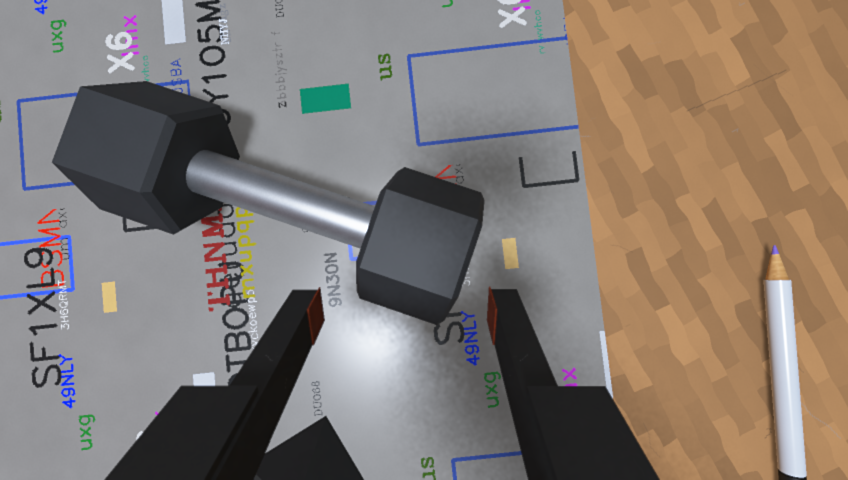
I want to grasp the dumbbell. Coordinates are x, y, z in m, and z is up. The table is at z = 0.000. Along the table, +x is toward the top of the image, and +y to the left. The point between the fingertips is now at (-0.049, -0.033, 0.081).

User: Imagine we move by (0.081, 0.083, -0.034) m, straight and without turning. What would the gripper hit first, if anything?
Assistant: The dumbbell
